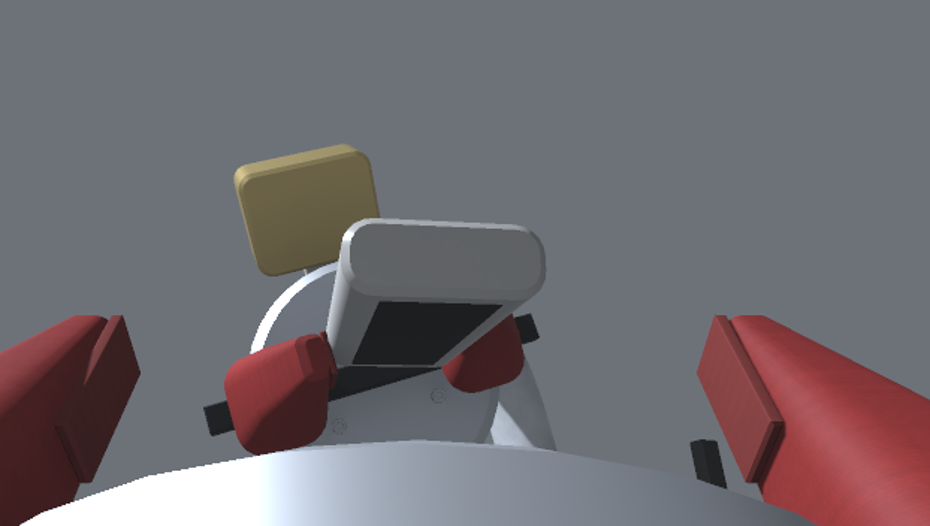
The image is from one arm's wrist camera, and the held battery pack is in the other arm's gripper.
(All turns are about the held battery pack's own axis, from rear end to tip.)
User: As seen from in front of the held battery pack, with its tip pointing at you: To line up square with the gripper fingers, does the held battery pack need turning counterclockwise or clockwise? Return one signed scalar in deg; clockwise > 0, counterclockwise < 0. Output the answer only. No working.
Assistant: -17
